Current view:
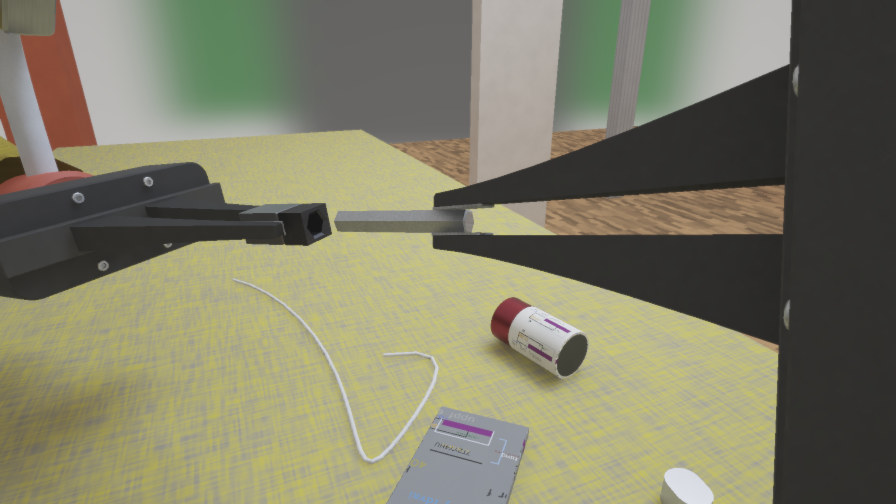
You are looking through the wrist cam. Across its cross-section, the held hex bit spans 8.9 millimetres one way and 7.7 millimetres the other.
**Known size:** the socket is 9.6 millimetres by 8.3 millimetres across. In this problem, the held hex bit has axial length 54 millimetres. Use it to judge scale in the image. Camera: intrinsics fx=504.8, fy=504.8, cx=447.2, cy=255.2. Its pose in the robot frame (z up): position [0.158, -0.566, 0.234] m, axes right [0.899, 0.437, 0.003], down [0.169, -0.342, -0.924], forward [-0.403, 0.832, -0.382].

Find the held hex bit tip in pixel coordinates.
[340, 221]
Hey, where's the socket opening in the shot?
[317, 223]
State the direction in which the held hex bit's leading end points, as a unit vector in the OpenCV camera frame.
[-0.89, -0.03, 0.45]
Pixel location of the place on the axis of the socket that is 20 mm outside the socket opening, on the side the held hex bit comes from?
[359, 224]
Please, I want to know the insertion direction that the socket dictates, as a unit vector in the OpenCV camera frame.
[-0.89, -0.03, 0.45]
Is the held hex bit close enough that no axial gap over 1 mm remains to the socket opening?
no
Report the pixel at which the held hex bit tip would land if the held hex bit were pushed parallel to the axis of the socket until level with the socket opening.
[321, 221]
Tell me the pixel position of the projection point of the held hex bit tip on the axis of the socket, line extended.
[335, 224]
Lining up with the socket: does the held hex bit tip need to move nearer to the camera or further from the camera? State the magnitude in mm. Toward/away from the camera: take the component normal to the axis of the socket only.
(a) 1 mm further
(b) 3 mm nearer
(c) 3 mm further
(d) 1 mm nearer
b
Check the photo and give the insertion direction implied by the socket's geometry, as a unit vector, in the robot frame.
[-0.99, 0.00, -0.15]
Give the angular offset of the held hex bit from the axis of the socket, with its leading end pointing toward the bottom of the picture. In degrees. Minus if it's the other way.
0
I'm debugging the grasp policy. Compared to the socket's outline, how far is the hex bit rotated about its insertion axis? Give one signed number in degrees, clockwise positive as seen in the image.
19°
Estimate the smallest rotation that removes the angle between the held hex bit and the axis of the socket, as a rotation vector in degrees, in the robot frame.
[0, 0, 0]
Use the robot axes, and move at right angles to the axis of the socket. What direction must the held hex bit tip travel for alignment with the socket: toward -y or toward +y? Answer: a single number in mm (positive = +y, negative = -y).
-3
